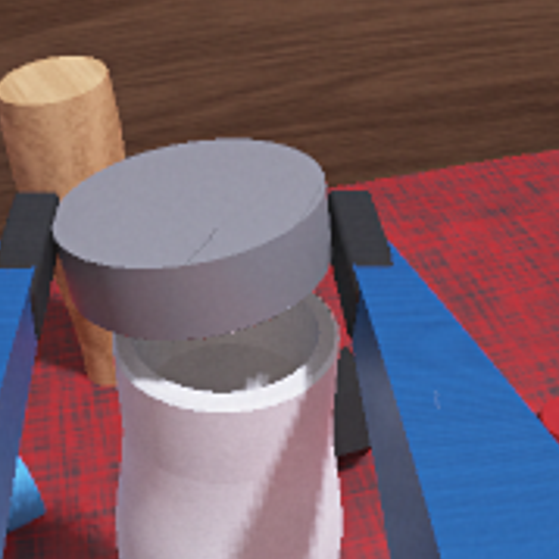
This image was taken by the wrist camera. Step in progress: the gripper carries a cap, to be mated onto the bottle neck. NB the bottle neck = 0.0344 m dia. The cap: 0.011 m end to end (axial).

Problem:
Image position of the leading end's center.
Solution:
[199, 262]

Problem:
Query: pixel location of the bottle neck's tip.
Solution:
[225, 328]

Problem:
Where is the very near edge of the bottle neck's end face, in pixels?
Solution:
[229, 404]

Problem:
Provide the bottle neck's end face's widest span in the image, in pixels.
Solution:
219 px

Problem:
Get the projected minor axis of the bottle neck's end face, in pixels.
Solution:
138 px

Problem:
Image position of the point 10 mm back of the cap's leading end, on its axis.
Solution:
[188, 203]

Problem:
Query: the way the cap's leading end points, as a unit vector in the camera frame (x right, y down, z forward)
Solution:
[0.18, 0.85, 0.49]

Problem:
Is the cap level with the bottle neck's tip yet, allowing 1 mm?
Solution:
no

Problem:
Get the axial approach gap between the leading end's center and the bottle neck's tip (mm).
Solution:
8.5 mm

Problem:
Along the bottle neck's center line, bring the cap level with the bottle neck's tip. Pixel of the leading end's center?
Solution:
[201, 307]

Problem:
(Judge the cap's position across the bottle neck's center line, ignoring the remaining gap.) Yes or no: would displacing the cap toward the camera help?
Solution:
Yes

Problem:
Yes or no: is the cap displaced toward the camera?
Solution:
No

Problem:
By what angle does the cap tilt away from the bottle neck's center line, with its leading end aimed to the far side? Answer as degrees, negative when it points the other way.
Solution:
-4

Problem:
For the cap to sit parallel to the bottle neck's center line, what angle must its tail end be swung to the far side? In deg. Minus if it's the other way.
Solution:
-4

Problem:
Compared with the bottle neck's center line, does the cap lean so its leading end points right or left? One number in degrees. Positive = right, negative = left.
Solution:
7

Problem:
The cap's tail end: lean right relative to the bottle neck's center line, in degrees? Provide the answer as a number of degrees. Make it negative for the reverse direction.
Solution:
-7
